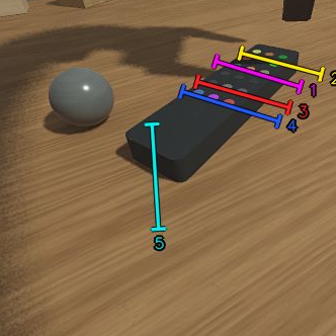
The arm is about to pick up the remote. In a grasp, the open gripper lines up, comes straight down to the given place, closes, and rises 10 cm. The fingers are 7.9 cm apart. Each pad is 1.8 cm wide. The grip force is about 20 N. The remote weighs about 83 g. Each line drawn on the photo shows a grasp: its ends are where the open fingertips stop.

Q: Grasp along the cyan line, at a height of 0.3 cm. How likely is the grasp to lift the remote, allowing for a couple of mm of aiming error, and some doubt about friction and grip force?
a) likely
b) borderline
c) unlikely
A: c
